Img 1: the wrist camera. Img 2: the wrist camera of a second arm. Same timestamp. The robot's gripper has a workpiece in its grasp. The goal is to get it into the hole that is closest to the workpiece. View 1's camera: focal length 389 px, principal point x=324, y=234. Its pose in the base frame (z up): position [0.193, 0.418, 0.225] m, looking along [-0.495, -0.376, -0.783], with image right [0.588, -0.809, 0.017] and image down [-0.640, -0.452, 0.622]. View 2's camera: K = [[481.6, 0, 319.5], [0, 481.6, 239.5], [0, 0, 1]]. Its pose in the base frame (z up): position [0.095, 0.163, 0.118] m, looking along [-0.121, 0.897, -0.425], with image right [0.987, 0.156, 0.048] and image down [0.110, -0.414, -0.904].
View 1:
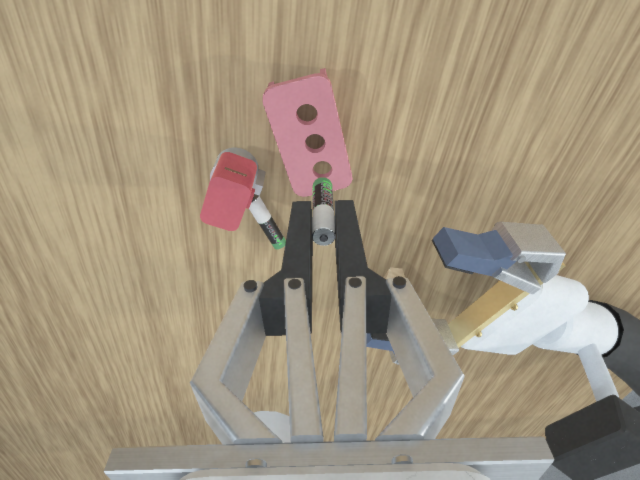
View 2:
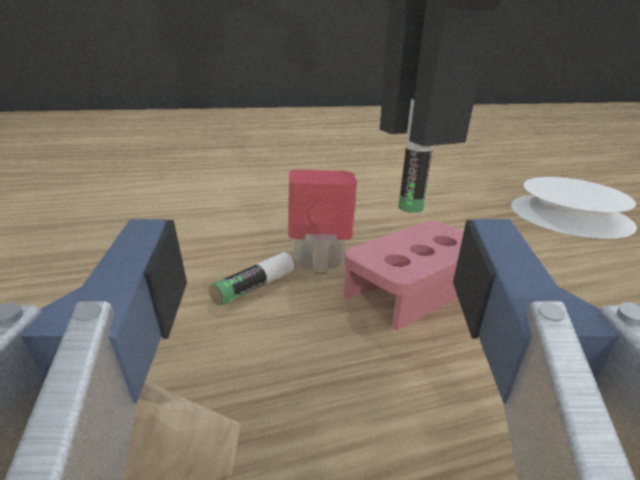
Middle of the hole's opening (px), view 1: x=322, y=169
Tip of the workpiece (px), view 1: x=322, y=185
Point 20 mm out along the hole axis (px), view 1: x=322, y=187
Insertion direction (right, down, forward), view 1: [-0.02, -0.62, 0.78]
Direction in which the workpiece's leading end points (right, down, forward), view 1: [-0.02, -0.62, 0.78]
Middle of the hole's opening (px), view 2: x=397, y=260
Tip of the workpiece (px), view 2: x=410, y=208
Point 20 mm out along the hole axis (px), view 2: x=403, y=217
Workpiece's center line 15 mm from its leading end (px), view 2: x=415, y=174
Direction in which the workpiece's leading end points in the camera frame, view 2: [-0.05, 0.90, 0.43]
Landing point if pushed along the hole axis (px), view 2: x=403, y=258
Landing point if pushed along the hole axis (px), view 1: x=321, y=164

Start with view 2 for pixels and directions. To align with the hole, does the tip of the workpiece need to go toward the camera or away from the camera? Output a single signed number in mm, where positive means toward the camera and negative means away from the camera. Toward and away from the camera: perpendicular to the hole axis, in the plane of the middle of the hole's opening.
2.4

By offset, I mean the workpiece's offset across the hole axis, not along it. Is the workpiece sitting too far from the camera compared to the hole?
Yes
